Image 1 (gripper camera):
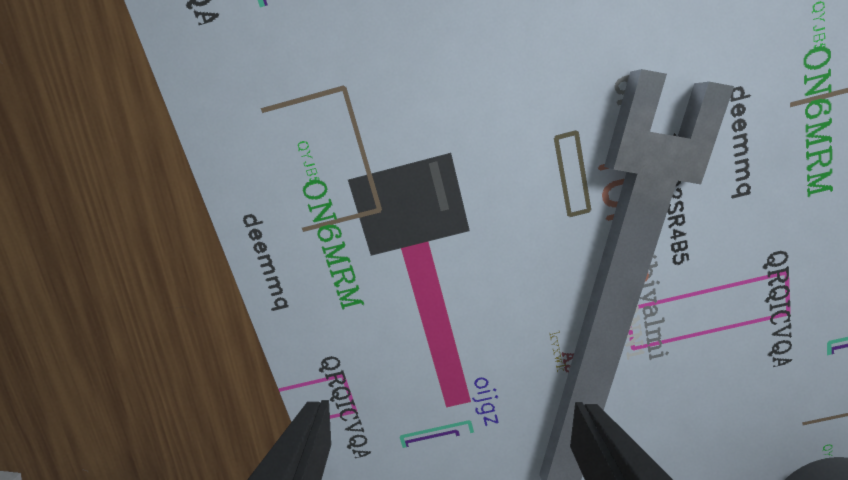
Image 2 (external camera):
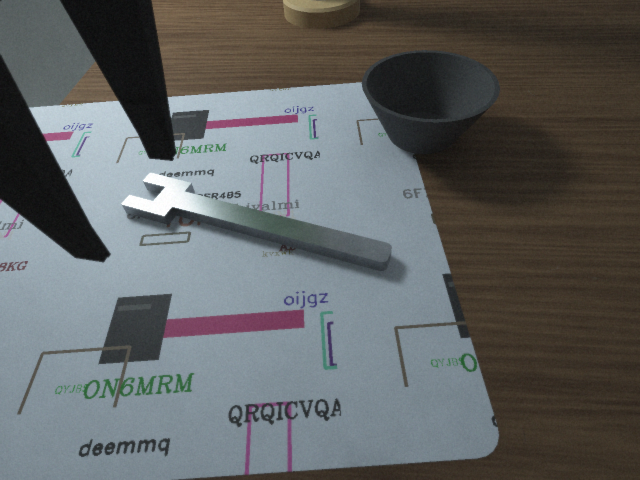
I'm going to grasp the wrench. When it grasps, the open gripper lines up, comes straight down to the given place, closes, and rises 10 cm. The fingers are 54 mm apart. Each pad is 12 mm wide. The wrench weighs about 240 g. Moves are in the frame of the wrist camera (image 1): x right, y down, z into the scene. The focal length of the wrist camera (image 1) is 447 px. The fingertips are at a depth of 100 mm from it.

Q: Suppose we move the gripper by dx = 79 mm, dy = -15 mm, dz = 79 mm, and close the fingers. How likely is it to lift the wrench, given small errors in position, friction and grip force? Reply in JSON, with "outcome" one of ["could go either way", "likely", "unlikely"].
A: {"outcome": "unlikely"}

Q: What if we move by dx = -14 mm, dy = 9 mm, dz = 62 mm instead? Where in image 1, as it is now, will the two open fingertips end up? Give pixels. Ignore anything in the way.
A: [327, 377] and [476, 378]

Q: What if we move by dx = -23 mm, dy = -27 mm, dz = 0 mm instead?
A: [226, 301] and [467, 303]

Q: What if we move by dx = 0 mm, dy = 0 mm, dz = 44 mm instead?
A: [359, 366] and [527, 367]
